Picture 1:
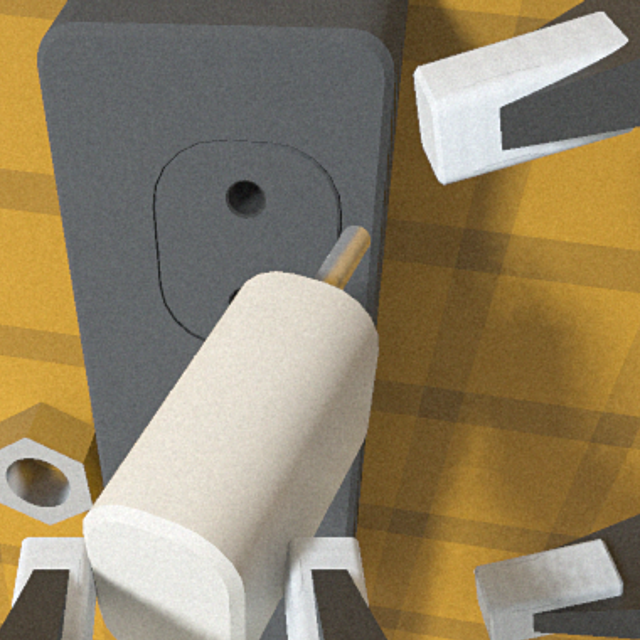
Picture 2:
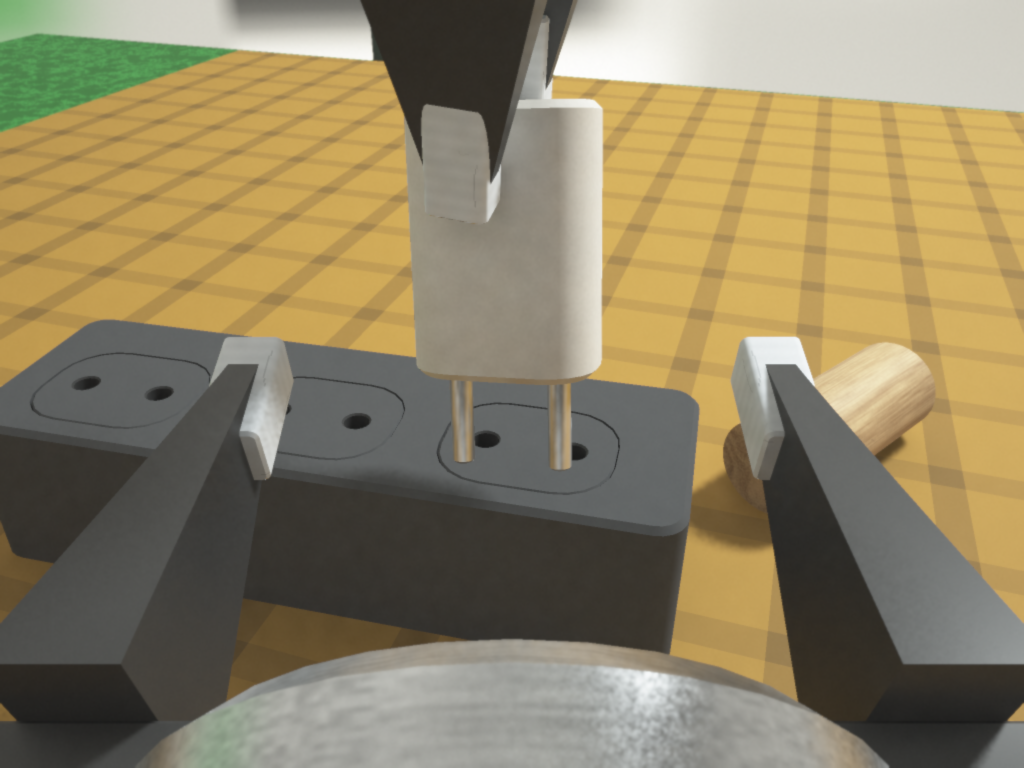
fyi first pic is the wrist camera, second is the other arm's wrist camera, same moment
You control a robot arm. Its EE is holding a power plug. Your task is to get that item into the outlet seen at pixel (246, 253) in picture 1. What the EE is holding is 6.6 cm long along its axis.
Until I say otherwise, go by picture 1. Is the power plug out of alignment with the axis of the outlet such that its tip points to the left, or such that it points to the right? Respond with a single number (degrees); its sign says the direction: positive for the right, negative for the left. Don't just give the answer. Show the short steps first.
Tip at (352, 287)
50 mm back along its center line: (215, 517)
If it were straight, that would be at (314, 514)
The difference has a component of 95.3 px to the left
At about 7.75 px/mm, that's 95.3 / 7.75 = 12.3 mm
Its back end leans asin(12.3 / 50) = 14° that way, so its tip points to the right
Answer: +14

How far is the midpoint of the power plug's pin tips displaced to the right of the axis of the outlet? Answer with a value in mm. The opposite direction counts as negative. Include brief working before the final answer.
Tip at (352, 287), outlet at (246, 253)
Gap along the axis ≈ 8.1 mm
Pushed straight in, it lands at (357, 259)
Its miss has a component of 109.2 px to the right
Scale that way ≈ 6.17 px/mm
Offset = 109.2 / 6.17 = 17.7 mm
Answer: +17.7

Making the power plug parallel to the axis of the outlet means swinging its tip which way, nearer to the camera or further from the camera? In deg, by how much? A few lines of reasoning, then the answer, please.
If it were straight, the power plug would be seen about 33° from end-on
It's seen about 42° from end-on
Its back end leans 42 - 33 = 9° further from the camera, so its tip points nearer to the camera
Answer: Further, 9°

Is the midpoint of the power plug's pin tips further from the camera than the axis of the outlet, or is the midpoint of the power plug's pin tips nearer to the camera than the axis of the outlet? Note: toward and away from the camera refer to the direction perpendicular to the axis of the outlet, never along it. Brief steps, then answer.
Picture 1: tip at (352, 287), outlet at (246, 253)
Picture 2: tip at (511, 464), outlet at (529, 445)
Let g be the gap along the axis, d the offset away from picture 1's camera, and s the offset to the right in picture 1
s ≈ 17.7 mm
In picture 1 it looks 0.3 mm out along the axis: 0.54 g + 0.84 d - 0.08 s = 0.3
In picture 2 it looks -3.7 mm out along the axis: 0.81 g + 0.21 d - 0.54 s = -3.7
Solving: g = 8.0 mm, d = -3.1 mm
Answer: Nearer

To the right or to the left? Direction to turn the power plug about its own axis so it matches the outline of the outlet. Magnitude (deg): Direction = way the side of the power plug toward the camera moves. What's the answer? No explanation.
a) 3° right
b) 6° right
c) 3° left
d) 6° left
c

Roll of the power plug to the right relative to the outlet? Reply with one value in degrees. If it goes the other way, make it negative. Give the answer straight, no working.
+3
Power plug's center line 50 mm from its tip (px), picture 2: (505, 197)
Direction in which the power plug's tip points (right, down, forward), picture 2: [0.02, 0.96, 0.26]
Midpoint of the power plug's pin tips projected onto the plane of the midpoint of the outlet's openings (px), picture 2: (510, 497)
